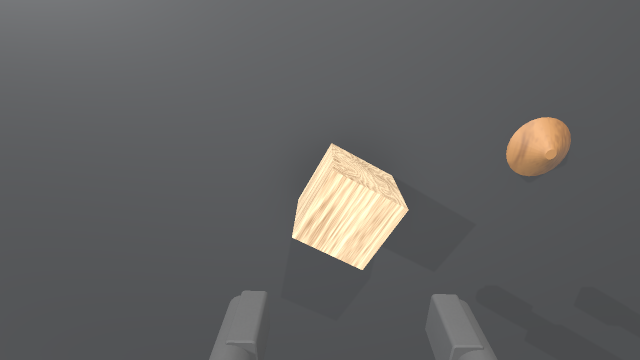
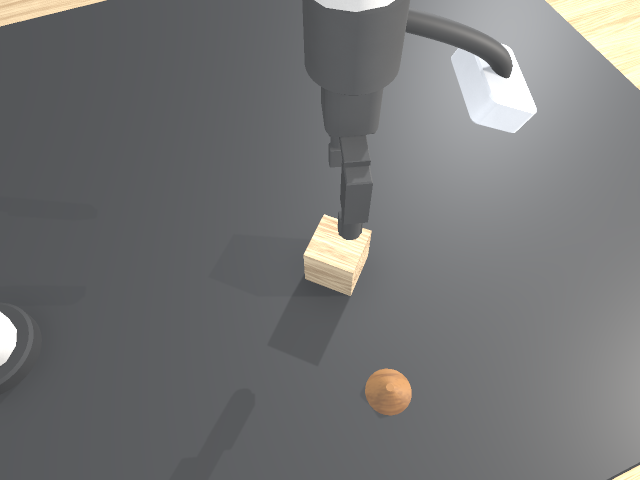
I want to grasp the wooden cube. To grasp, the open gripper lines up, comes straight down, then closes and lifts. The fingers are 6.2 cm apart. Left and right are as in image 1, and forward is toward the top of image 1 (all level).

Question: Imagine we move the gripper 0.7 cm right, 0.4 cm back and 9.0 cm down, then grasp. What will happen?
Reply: A finger hits the wooden cube on the way in.

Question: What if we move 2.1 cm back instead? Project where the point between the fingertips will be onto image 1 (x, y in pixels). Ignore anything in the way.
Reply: (346, 348)
